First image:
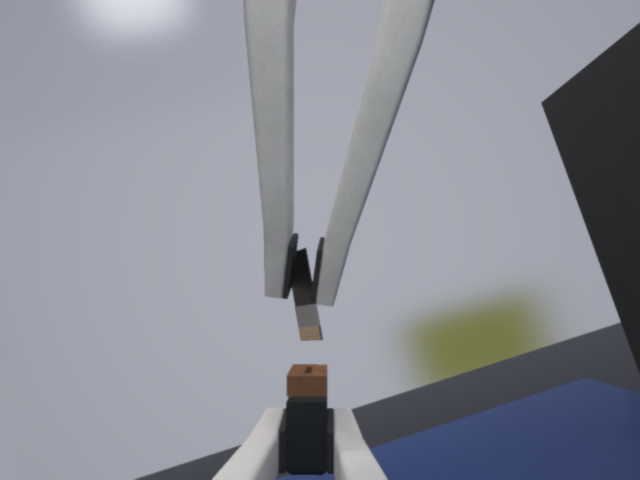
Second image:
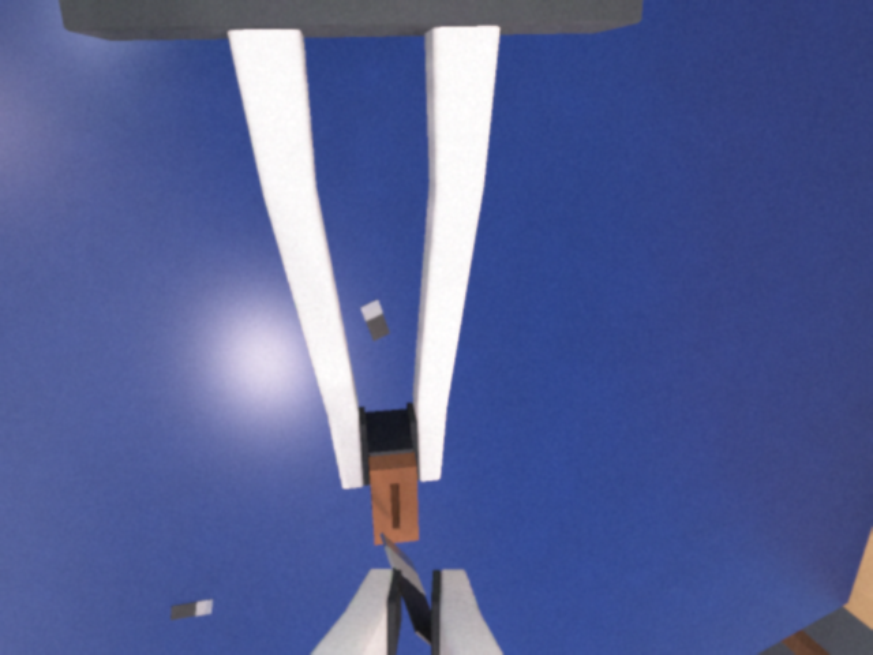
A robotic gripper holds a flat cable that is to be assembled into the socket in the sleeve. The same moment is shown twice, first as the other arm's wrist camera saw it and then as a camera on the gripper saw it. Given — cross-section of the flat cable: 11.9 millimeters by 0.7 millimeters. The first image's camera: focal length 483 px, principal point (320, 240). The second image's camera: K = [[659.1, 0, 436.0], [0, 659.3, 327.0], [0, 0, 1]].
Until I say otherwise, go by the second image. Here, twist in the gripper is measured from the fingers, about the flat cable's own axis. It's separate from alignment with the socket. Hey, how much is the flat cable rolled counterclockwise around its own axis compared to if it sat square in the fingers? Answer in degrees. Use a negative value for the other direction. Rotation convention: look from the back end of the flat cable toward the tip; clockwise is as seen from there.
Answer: +32
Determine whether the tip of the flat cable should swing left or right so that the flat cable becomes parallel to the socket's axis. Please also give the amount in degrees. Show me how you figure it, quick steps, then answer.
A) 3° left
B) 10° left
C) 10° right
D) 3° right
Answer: Tip at (396, 547)
20 mm back along its center line: (423, 621)
If it were straight, that would be at (405, 626)
The difference has a component of 18.9 px right
At about 5.29 px/mm, that's 18.9 / 5.29 = 3.6 mm
Its back end leans asin(3.6 / 20) = 10° that way, so its tip points left
Answer: C
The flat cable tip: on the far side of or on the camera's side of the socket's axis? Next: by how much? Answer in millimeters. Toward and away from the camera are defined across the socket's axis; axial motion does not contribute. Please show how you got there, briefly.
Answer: The second image: tip at (396, 547), socket at (395, 507)
The first image: tip at (311, 340), socket at (308, 369)
Let g be the gap along the axis, d the offset away from the second image's camera, and s the offset to the right in the second image
s ≈ -0.8 mm
In the second image it looks 8.5 mm out along the axis: 0.67 g + 0.74 d = 8.5
In the first image it looks 8.0 mm out along the axis: 0.99 g + 0.14 d = 8.0
Solving: g = 7.4 mm, d = 4.8 mm
Answer: far side, 4.8 mm
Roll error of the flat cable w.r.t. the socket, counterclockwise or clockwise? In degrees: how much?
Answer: counterclockwise, 32°
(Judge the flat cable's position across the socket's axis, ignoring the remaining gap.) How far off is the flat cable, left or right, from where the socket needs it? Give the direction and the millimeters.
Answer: 0.8 mm left
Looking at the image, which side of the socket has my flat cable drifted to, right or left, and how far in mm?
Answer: Left, 0.8 mm
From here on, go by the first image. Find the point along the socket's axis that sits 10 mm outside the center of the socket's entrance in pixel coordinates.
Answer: (308, 332)
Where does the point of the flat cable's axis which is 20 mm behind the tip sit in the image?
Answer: (299, 270)
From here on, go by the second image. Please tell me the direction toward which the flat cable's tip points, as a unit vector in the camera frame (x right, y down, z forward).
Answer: [-0.31, -0.42, 0.85]
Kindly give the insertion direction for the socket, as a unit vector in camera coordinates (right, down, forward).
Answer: [-0.14, -0.45, 0.88]
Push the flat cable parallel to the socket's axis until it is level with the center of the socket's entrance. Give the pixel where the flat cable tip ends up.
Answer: (393, 523)
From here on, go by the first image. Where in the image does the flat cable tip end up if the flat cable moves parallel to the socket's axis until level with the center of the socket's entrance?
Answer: (311, 367)
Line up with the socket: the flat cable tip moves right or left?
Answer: left
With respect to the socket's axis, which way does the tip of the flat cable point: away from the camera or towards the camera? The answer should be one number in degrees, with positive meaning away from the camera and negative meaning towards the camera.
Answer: 0
